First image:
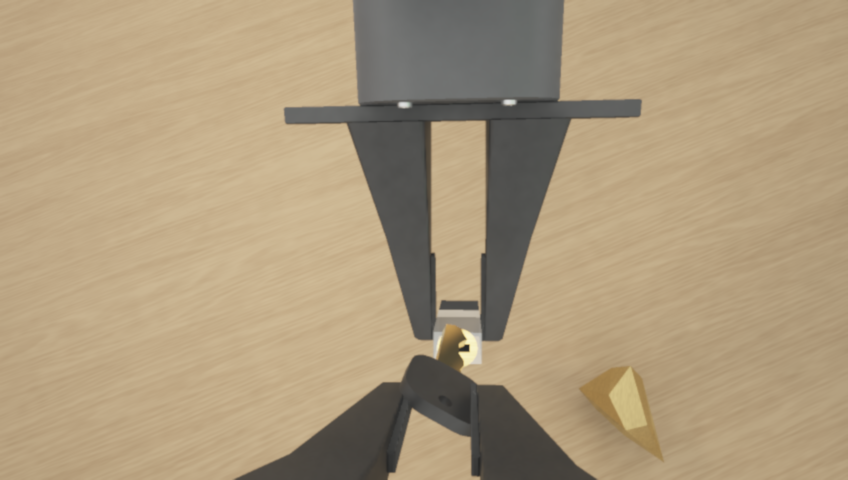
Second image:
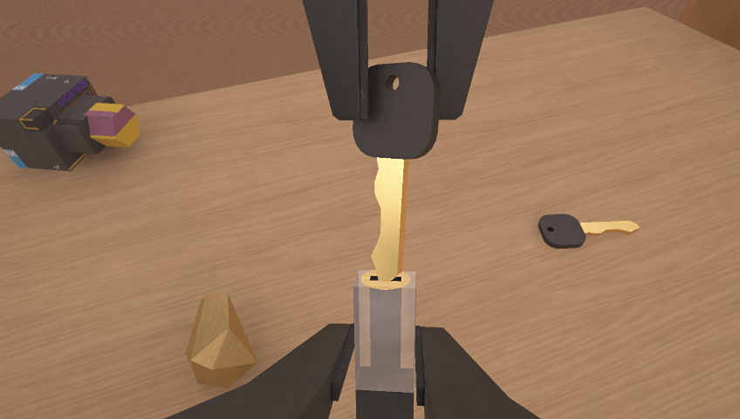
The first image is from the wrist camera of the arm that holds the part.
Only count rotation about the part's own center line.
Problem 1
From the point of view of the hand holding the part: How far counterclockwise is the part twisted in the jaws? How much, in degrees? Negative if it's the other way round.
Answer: -28.7
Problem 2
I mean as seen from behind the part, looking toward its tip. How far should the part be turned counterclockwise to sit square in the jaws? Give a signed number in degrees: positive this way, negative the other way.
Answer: +28.7
